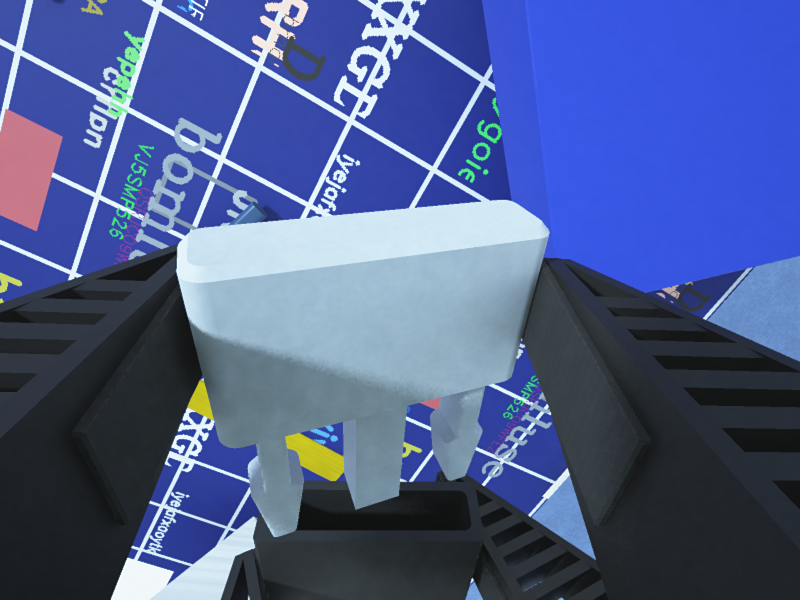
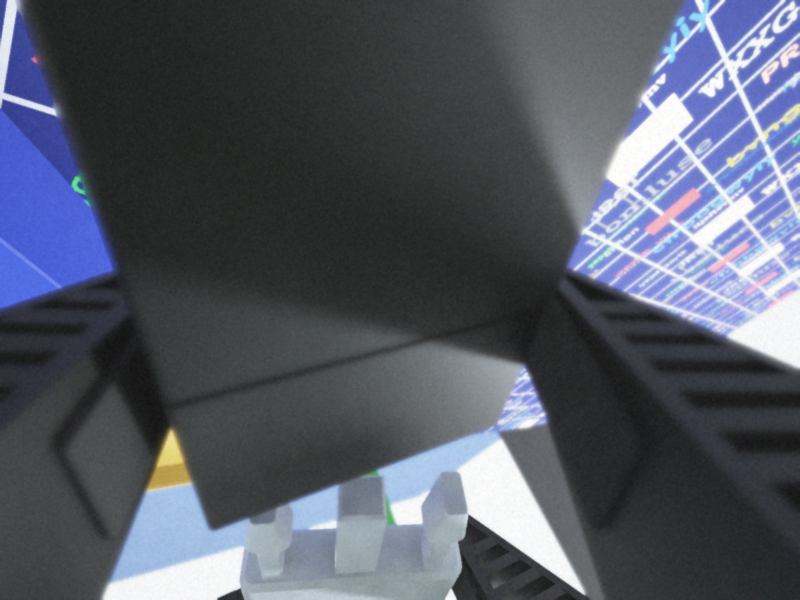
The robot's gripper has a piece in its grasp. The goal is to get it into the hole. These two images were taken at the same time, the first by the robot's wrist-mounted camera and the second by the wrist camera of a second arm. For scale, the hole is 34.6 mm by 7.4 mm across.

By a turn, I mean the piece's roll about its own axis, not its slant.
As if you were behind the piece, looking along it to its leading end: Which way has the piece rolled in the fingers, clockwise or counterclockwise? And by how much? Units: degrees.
20 deg counterclockwise

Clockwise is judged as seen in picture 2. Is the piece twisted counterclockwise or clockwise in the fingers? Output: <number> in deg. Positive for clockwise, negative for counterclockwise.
+20

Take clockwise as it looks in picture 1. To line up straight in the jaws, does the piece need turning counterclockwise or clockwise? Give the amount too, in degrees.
20 deg clockwise
